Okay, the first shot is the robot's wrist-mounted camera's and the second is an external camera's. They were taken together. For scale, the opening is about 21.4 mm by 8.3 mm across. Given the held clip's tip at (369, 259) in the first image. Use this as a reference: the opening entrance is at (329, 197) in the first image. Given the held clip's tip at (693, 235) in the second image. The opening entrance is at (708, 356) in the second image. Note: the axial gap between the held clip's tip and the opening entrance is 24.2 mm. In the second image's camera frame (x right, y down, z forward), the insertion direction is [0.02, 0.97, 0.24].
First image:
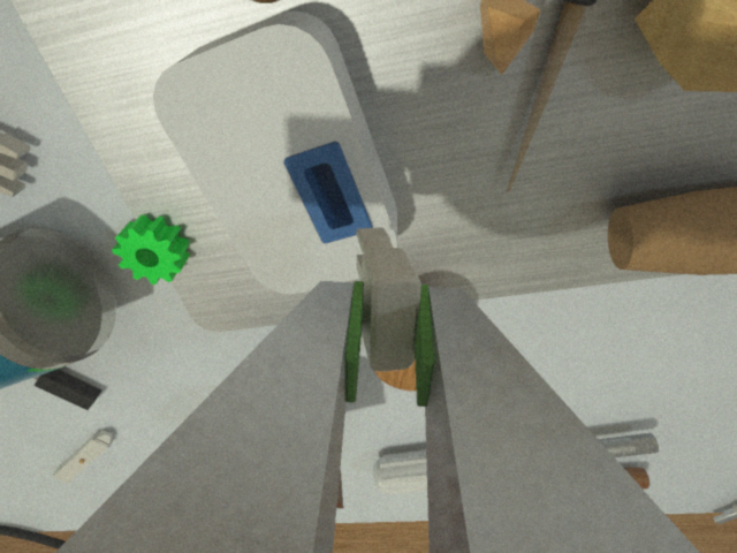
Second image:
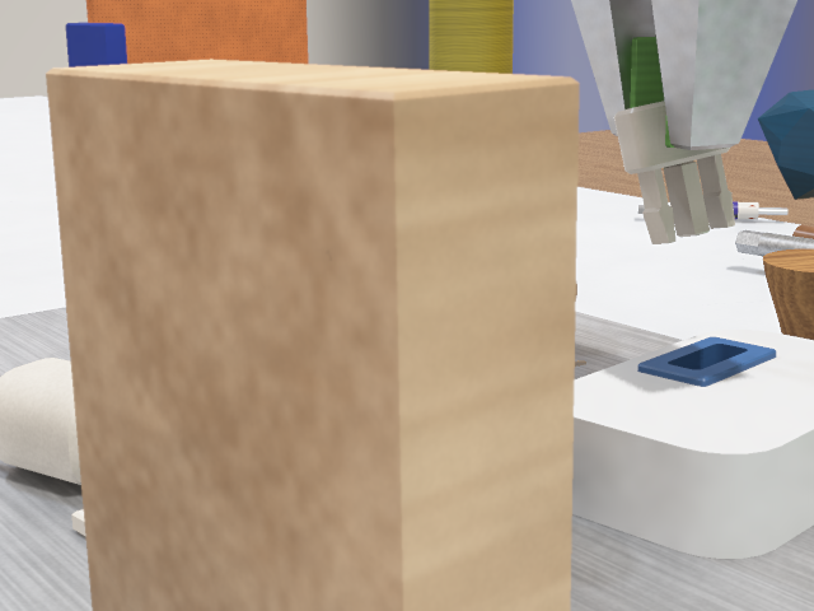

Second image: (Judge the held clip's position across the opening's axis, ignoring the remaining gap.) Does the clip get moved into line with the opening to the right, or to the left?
right
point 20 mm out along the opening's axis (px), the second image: (712, 266)
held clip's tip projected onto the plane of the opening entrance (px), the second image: (689, 339)
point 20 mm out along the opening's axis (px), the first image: (321, 233)
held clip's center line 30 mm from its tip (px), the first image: (395, 327)
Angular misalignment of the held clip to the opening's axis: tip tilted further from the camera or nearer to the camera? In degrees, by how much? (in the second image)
nearer, 6°
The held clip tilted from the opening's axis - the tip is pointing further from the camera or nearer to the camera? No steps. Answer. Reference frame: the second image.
nearer
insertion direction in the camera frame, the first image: [0.06, -0.60, 0.80]
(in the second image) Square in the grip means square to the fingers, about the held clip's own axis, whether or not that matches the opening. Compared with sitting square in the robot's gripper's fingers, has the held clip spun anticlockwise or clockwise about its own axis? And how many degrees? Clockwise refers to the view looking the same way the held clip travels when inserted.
anticlockwise, 1°
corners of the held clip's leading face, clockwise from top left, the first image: (356, 228), (384, 227), (381, 288), (356, 290)
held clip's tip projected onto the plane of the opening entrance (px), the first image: (373, 213)
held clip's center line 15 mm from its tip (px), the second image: (680, 169)
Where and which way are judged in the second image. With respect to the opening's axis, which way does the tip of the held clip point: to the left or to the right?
right
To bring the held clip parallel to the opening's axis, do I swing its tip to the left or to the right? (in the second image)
left
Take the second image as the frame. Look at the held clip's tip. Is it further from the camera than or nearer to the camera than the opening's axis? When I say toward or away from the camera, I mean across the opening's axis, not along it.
further
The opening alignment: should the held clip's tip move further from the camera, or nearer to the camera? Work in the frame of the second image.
nearer
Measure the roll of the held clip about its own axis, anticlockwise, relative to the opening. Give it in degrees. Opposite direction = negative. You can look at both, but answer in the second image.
-21
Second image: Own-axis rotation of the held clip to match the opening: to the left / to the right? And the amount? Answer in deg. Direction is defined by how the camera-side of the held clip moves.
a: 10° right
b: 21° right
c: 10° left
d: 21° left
b
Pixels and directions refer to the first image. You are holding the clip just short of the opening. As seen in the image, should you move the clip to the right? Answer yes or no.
No
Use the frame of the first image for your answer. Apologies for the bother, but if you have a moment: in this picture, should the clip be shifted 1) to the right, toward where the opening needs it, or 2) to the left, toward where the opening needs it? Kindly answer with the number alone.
2
